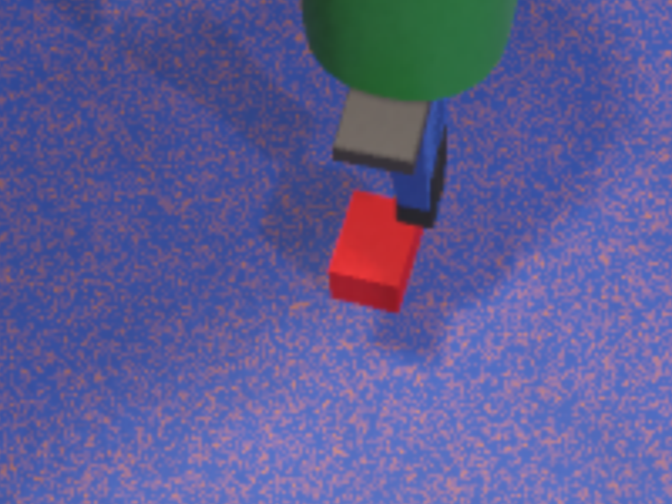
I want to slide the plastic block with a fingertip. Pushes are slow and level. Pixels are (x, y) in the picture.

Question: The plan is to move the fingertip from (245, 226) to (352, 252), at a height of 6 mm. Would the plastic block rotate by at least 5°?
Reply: No.
